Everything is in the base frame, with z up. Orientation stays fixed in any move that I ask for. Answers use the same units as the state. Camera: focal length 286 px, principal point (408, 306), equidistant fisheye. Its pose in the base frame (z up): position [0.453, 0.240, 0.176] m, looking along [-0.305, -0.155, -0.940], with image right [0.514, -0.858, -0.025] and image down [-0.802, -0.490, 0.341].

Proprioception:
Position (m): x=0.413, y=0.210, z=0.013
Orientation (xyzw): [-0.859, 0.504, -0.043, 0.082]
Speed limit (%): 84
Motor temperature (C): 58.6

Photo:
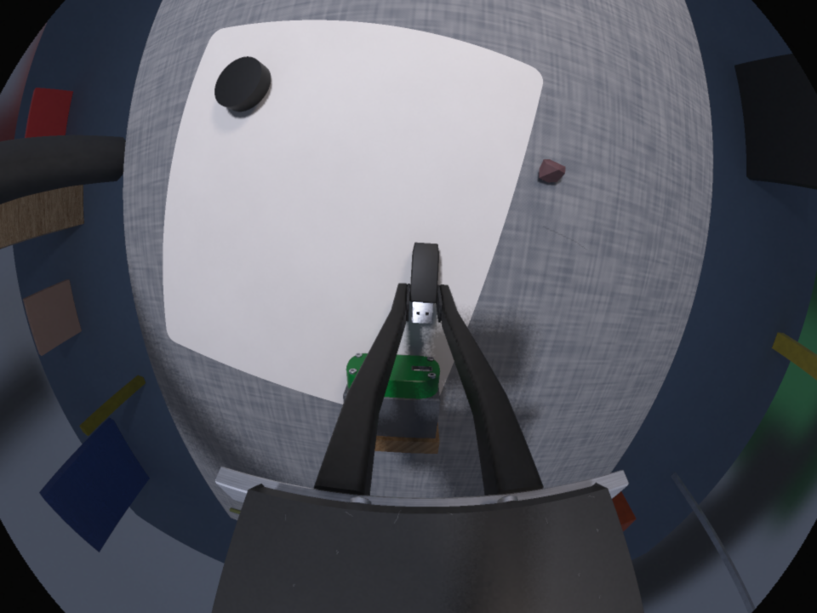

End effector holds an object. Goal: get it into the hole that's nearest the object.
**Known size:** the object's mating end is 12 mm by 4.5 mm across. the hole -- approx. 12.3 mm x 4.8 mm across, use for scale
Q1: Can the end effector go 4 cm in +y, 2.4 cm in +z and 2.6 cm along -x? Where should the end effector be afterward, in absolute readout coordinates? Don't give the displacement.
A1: x=0.387, y=0.250, z=0.037
